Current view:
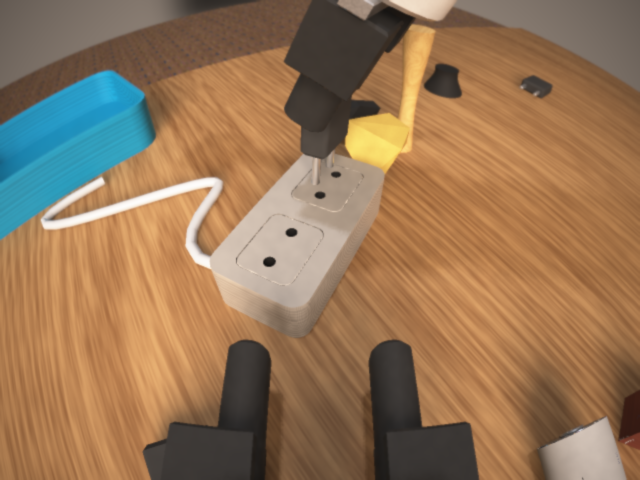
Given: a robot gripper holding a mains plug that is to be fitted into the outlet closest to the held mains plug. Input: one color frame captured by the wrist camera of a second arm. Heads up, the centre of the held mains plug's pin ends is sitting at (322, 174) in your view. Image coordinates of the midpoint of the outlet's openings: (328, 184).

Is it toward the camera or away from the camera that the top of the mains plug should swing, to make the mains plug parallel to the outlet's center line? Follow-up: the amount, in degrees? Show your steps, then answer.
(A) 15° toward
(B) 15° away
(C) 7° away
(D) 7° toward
If it were straight, the mains plug would be seen about 52° from end-on
It's seen about 59° from end-on
Its top leans 59 - 52 = 7° away from the camera, so its bottom points toward the camera
Answer: D
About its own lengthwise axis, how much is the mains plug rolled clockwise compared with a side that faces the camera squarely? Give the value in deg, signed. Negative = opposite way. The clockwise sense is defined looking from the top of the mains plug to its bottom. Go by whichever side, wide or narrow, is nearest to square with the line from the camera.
20
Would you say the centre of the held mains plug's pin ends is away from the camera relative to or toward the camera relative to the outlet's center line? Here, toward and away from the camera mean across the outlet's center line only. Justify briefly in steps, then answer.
Bottom at (322, 174), outlet at (328, 184)
Gap along the axis ≈ 4.0 mm
Pushed straight in, it lands at (322, 180)
Its miss has a component of 3.7 px away from the camera
Scale that way ≈ 1.21 px/mm
Offset = 3.7 / 1.21 = 3.1 mm
Answer: Away
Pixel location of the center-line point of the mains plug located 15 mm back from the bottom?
(324, 149)
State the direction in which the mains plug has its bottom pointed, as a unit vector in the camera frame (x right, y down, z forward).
[-0.06, 0.74, 0.67]
